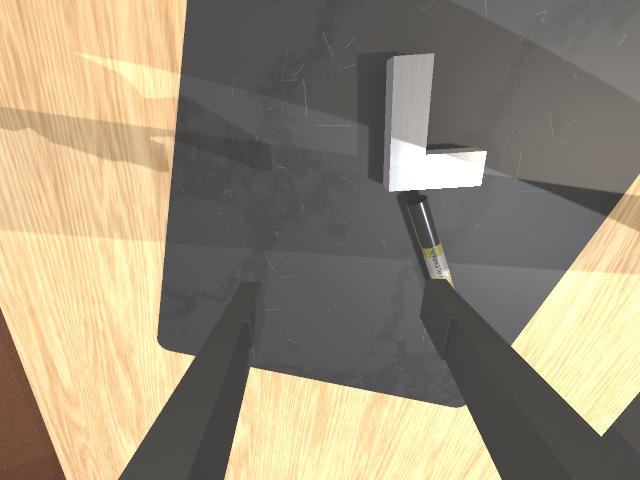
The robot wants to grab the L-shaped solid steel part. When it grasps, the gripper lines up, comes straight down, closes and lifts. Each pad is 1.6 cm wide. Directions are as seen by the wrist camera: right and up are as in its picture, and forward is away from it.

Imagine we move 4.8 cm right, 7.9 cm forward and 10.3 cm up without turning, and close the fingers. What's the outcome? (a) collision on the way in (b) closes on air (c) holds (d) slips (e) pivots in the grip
c

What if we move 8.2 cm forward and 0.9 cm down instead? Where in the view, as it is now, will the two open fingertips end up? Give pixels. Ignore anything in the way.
[287, 288] and [379, 287]
